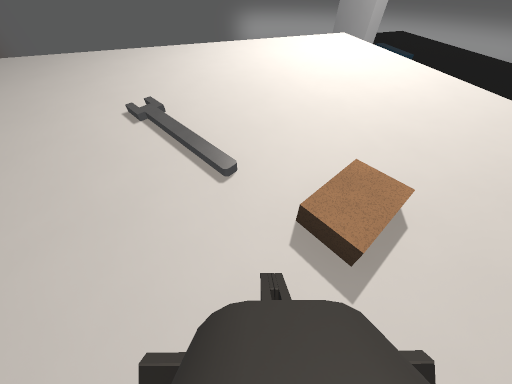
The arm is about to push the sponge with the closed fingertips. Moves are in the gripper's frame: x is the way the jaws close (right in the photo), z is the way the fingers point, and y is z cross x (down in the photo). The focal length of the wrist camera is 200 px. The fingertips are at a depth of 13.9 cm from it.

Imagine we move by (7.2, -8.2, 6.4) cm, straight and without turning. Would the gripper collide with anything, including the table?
Yes

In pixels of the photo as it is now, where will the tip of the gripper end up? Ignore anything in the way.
(334, 179)

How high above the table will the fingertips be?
1.4 cm
